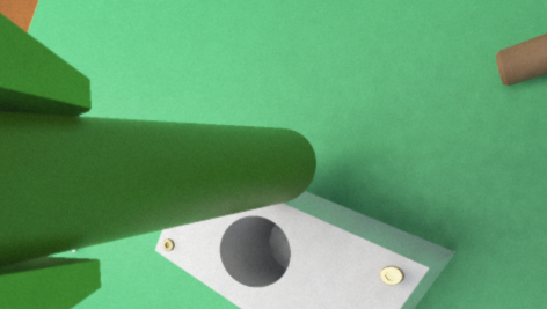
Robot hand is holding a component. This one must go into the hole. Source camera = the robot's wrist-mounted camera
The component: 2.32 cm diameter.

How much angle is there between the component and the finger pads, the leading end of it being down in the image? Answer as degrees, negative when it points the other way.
-5

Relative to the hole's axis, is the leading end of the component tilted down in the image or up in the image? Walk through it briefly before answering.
Leading end at (275, 166)
50 mm back along its center line: (181, 174)
If it were straight, that would be at (179, 156)
The difference has a component of 17.8 px down in the image
At about 4.35 px/mm, that's 17.8 / 4.35 = 4.1 mm
Its back end leans asin(4.1 / 50) = 5° that way, so its leading end points up in the image
Answer: up

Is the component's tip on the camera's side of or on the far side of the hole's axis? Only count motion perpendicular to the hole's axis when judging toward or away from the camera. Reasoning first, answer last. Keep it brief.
Leading end at (275, 166), hole at (252, 251)
Gap along the axis ≈ 1.1 mm
Pushed straight in, it lands at (276, 166)
Its miss has a component of 26.6 px towards the camera
Scale that way ≈ 3.1 px/mm
Offset = 26.6 / 3.1 = 8.6 mm
Answer: camera's side
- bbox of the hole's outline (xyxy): [219, 215, 290, 287]
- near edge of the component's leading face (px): (316, 161)
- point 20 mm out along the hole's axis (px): (220, 257)
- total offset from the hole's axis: 28.3 mm
